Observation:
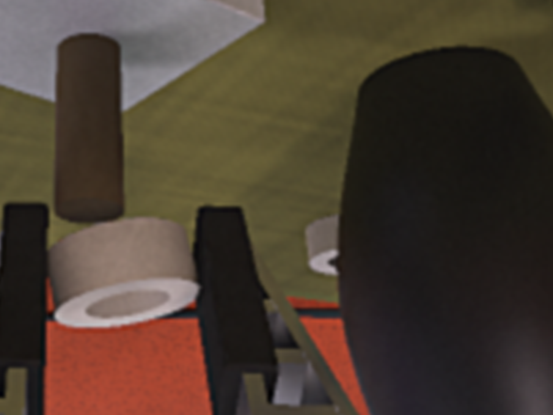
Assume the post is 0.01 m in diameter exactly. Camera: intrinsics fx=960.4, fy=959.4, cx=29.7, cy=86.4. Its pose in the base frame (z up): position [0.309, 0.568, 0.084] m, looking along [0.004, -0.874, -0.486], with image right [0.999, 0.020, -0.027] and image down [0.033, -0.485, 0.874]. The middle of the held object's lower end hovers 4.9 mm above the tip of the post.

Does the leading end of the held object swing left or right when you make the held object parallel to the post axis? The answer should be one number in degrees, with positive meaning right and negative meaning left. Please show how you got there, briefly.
Leading end at (115, 245)
10 mm back along its center line: (130, 316)
If it were straight, that would be at (116, 317)
The difference has a component of 13.4 px right
At about 7.62 px/mm, that's 13.4 / 7.62 = 1.8 mm
Its back end leans asin(1.8 / 10) = 10° that way, so its leading end points left
Answer: +10
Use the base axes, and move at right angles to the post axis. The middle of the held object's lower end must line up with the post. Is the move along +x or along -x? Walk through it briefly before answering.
Move right ≈ -3.6 mm, along [1.00, 0.09, 0.00]
Move to the far side ≈ -0.1 mm, along [0.09, -1.00, 0.00]
x: -3.6 × 1.0 + -0.1 × 0.09 = -3.6 mm
Answer: -x
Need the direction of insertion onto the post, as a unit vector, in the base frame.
[0.00, 0.00, -1.00]
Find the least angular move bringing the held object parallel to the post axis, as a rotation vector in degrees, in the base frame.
[1, -10, 0]
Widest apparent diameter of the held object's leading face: 143 px
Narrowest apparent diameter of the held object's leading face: 47 px
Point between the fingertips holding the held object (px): (120, 236)
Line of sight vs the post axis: 68°
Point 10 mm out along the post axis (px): (89, 281)
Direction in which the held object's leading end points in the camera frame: [-0.15, -0.86, 0.49]
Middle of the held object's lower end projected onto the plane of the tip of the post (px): (115, 211)
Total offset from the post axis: 3.6 mm
